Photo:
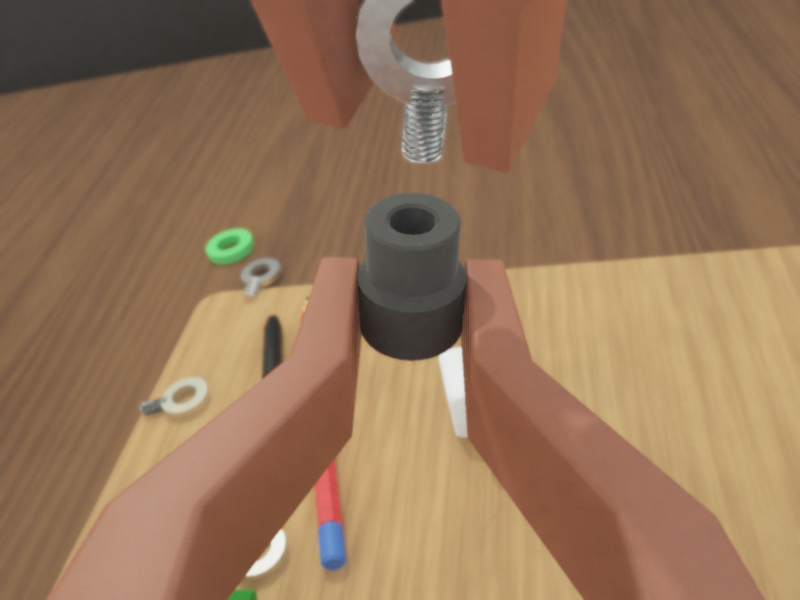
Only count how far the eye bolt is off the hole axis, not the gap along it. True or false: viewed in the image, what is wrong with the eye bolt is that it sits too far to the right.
True
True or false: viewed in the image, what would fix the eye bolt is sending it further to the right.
False
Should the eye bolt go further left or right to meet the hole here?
left
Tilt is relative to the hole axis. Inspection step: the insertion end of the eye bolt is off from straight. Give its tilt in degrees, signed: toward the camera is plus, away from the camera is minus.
-4°
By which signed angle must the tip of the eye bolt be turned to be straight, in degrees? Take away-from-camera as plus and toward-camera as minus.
-4°
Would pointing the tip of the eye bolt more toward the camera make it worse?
No
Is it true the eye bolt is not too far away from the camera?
No
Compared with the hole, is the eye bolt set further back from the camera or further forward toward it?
Further back
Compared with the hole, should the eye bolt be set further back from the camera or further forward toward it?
Further forward
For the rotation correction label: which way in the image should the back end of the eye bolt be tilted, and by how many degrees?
Left, 3°
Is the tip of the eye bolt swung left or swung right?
It's swung left.
